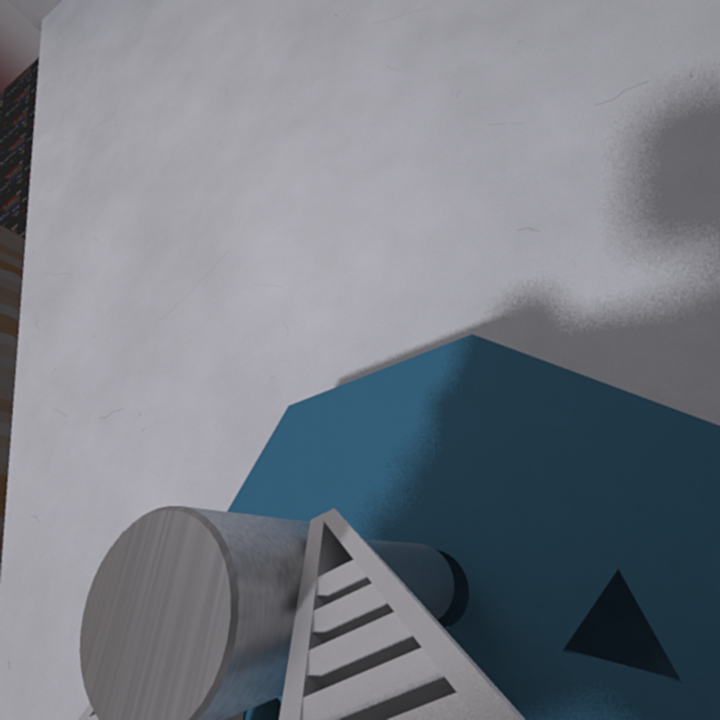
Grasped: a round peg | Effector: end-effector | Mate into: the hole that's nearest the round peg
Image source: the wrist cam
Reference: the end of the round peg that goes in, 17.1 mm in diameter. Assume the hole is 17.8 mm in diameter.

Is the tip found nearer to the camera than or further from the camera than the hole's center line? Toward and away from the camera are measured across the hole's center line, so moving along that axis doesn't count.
further

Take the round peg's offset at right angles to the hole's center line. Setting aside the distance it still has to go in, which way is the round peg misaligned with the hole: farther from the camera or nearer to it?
Farther

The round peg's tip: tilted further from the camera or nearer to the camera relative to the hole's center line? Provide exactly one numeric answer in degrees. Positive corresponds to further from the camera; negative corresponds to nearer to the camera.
0
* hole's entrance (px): [433, 588]
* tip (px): [418, 582]
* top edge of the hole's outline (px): [425, 549]
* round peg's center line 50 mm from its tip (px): [304, 596]
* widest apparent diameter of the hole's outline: 81 px
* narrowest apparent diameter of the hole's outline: 68 px
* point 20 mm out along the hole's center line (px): [404, 593]
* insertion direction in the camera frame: [0.43, 0.35, 0.83]
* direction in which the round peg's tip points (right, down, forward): [0.44, 0.35, 0.83]
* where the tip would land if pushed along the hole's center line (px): [428, 581]
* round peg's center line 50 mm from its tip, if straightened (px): [306, 597]
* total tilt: 0 deg
